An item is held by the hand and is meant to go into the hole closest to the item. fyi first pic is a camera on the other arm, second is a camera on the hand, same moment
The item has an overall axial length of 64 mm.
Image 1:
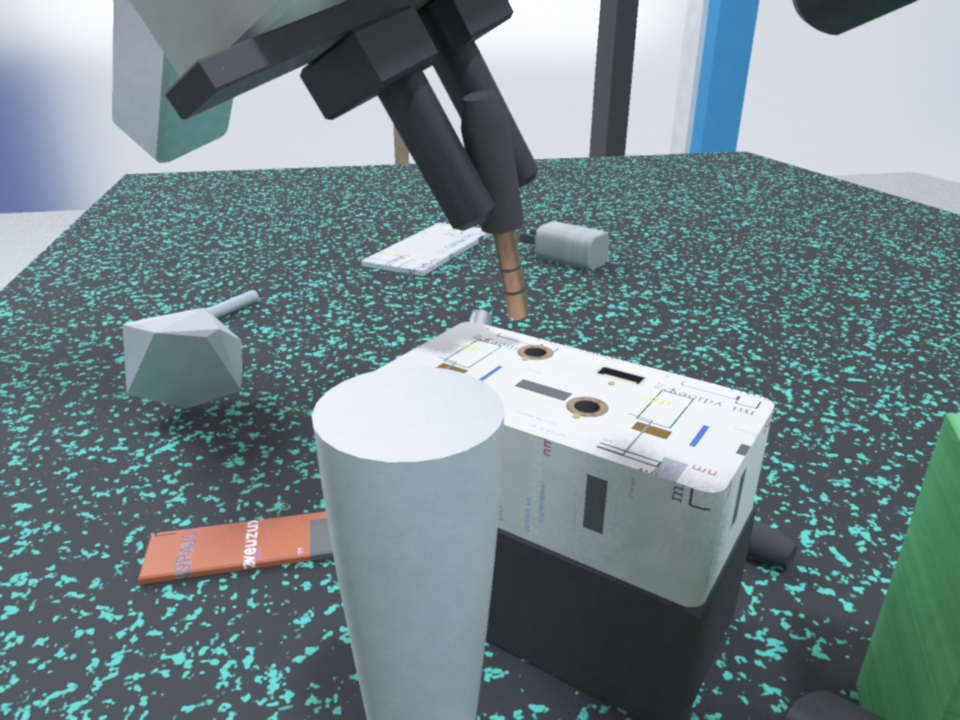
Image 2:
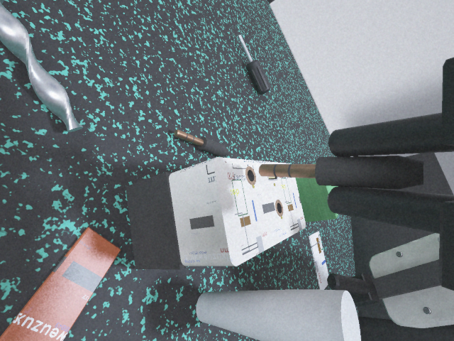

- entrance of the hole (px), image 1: [535, 352]
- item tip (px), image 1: [519, 315]
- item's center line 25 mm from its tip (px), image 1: [505, 240]
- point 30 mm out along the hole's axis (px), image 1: [539, 254]
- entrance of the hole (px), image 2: [250, 175]
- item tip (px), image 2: [260, 170]
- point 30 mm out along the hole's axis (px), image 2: [302, 162]
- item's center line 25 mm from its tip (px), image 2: [308, 171]
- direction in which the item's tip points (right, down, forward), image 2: [-0.76, -0.01, 0.65]
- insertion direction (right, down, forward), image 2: [-0.78, 0.23, 0.58]
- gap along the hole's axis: 10 mm
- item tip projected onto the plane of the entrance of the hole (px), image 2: [244, 174]
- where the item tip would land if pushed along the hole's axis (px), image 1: [518, 346]

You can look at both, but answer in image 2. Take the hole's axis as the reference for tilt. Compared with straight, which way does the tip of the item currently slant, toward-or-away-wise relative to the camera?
Away from the camera

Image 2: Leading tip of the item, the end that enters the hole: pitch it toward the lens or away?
Toward the lens

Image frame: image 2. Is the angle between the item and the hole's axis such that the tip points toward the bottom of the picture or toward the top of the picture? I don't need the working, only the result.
up

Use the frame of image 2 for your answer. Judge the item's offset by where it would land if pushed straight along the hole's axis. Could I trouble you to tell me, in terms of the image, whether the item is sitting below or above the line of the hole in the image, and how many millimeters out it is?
Above, 1 mm

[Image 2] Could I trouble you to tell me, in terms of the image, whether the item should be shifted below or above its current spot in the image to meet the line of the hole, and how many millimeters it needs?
Below, 1 mm

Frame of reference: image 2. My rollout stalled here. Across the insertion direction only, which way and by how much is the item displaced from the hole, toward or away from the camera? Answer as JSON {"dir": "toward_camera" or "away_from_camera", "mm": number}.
{"dir": "toward_camera", "mm": 6}

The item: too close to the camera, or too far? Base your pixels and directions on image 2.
Too close
